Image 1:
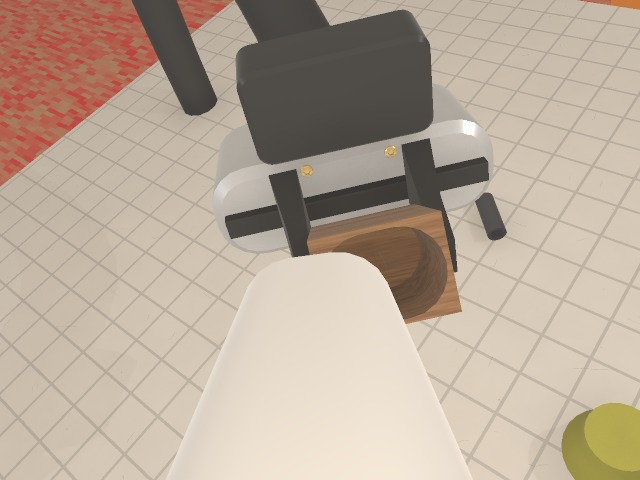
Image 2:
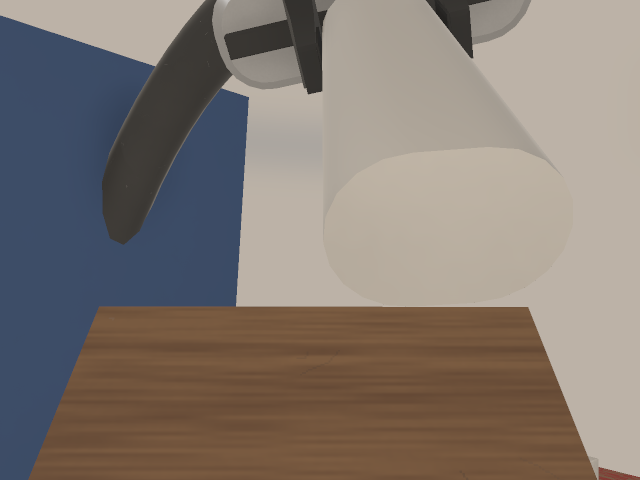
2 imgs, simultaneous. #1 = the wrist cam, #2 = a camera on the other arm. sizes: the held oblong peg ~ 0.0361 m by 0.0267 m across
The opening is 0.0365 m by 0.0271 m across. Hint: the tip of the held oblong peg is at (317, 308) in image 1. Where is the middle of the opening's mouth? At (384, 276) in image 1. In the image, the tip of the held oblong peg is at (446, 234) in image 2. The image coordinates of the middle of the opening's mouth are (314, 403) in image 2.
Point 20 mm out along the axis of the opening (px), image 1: (392, 289)
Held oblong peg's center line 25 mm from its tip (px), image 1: (317, 349)
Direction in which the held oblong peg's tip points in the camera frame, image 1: [0.00, -0.20, 0.98]
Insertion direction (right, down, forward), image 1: [0.01, -0.10, 0.99]
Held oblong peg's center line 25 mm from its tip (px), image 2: (421, 159)
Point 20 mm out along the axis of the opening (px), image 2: (314, 277)
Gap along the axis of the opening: 28.1 mm
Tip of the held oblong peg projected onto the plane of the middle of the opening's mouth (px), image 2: (493, 396)
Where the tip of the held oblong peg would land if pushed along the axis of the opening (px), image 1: (318, 287)
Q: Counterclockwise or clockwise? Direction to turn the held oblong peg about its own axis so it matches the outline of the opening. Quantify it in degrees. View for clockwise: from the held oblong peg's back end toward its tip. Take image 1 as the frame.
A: Counterclockwise, 5°
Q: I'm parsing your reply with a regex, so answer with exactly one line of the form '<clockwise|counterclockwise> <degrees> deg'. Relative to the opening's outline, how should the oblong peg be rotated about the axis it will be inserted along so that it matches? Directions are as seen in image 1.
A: counterclockwise 5 deg
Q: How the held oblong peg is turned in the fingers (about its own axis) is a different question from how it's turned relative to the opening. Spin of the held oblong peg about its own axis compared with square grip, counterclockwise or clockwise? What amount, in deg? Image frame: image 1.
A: Counterclockwise, 8°
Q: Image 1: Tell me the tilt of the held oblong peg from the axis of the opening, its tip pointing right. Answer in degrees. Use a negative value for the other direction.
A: -1
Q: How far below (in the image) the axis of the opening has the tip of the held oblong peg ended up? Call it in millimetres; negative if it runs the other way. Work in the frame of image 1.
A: 3.1
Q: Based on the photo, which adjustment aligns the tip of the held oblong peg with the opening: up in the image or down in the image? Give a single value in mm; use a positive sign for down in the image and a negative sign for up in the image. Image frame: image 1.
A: -3.1
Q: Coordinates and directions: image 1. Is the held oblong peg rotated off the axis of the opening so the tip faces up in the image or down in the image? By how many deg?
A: Up, 6°
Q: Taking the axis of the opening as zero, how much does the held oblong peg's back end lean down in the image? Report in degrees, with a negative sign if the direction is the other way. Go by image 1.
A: 6
